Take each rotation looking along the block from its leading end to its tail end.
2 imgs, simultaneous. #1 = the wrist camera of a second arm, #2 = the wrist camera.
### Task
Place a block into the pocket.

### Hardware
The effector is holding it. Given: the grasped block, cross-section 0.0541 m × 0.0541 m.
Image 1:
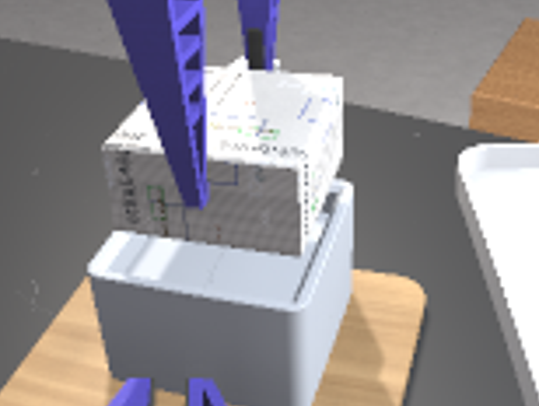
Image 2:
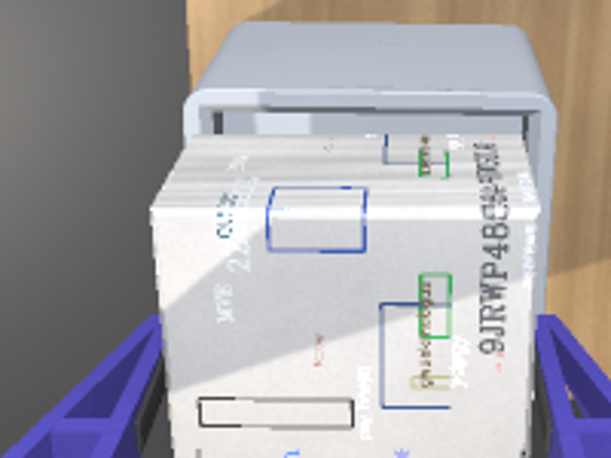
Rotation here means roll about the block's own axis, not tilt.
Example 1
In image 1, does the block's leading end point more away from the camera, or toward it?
away
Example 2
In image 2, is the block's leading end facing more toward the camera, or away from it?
away
